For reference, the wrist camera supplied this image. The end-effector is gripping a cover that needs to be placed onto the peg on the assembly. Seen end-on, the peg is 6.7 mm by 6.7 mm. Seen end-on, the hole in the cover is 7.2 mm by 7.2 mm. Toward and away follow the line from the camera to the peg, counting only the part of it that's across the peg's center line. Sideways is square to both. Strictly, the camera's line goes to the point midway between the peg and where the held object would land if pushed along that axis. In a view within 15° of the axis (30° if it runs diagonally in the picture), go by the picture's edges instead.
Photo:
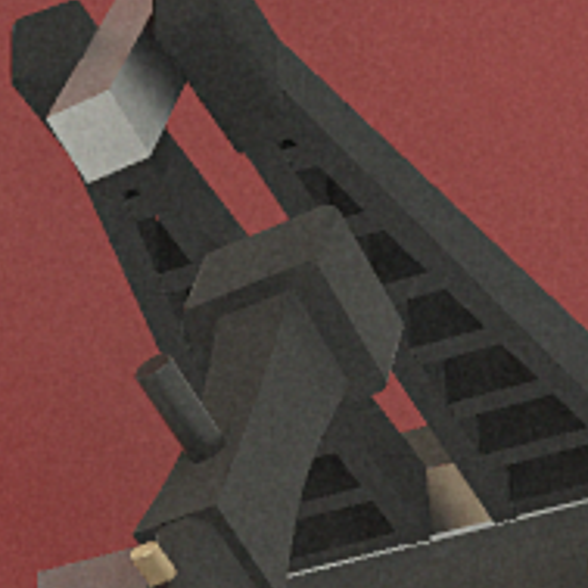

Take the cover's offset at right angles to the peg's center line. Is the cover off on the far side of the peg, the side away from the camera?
Yes
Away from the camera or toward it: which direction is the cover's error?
Away from the camera.
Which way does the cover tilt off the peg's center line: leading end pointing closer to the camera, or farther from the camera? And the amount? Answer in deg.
0°
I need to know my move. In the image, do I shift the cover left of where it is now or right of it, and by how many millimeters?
Left of it, 22.0 mm
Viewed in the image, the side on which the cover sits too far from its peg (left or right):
Right
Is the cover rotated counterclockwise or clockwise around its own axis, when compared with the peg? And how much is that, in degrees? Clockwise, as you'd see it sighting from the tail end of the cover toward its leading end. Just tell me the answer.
0°
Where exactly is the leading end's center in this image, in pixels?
(305, 291)
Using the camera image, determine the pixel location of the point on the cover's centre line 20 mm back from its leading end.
(262, 413)
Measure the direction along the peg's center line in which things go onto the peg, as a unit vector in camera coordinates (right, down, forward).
[0.13, -0.68, 0.73]
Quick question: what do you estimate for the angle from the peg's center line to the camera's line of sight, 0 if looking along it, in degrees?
31
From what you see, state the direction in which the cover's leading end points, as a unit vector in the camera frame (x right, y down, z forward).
[0.13, -0.67, 0.73]
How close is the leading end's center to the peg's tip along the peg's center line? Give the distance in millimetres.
0.2 mm
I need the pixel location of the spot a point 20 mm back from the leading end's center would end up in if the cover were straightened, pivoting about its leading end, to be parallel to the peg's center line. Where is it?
(262, 414)
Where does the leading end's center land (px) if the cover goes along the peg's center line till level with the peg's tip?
(305, 290)
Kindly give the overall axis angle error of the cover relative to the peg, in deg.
0
